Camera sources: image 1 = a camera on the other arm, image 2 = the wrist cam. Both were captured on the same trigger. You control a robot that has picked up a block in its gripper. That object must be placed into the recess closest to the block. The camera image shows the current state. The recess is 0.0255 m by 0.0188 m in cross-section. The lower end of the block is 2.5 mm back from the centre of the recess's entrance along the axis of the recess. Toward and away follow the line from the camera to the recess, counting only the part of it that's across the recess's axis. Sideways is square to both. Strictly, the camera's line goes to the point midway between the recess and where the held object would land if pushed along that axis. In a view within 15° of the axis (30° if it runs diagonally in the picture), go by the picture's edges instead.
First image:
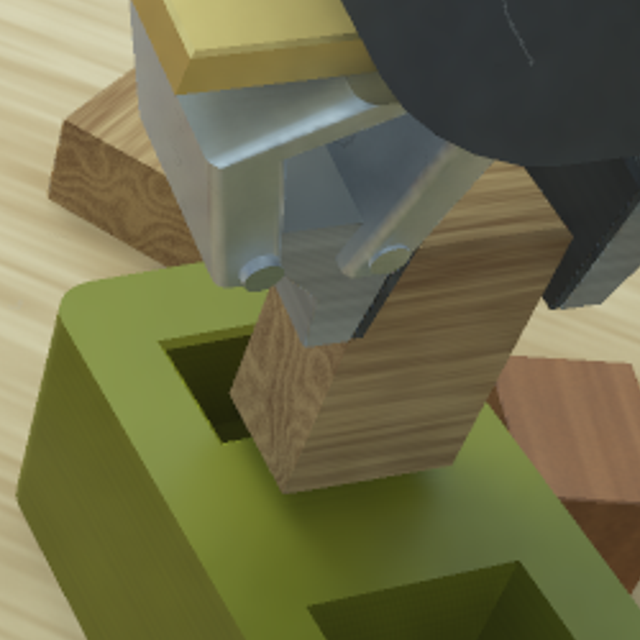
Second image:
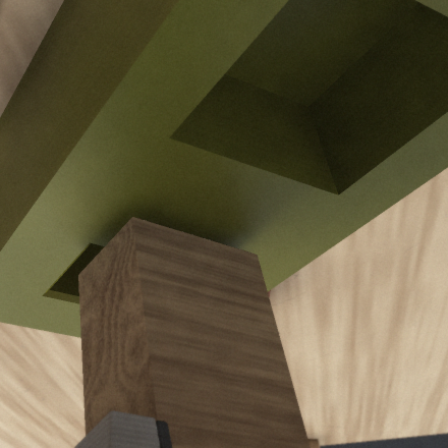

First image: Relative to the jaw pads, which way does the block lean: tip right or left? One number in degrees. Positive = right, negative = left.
1
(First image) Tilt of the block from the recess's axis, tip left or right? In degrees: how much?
2° left
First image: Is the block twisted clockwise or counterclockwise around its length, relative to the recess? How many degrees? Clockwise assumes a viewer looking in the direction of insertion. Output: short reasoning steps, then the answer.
Across its tip, its midline runs from (260, 446) to (413, 421)
Matched to the recess, that would run from (261, 449) to (412, 418)
So it's rolled about 2° clockwise
Answer: 2° clockwise
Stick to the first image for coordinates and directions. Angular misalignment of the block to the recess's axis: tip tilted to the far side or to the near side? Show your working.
Tip at (337, 433)
30 mm back along its center line: (408, 277)
If it were straight, that would be at (403, 268)
The difference has a component of 6.8 px to the near side
At about 5.09 px/mm, that's 6.8 / 5.09 = 1.3 mm
Its back end leans asin(1.3 / 30) = 2° that way, so its tip points to the far side
Answer: far side
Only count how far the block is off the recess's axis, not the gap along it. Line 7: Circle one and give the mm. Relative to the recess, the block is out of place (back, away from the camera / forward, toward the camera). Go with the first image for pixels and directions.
Forward, toward the camera, 10.1 mm
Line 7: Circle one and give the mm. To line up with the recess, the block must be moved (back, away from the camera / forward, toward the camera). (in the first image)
Back, away from the camera, 10.1 mm
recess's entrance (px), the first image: (277, 375)
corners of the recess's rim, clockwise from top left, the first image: (166, 344), (326, 316), (389, 406), (224, 438)
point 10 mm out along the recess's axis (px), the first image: (295, 323)
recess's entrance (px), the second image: (130, 286)
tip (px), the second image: (166, 260)
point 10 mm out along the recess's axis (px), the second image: (133, 335)
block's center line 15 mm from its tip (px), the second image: (178, 341)
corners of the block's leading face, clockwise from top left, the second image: (134, 216), (248, 251), (193, 296), (85, 268)
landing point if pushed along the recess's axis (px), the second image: (164, 247)
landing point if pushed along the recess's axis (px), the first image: (332, 446)
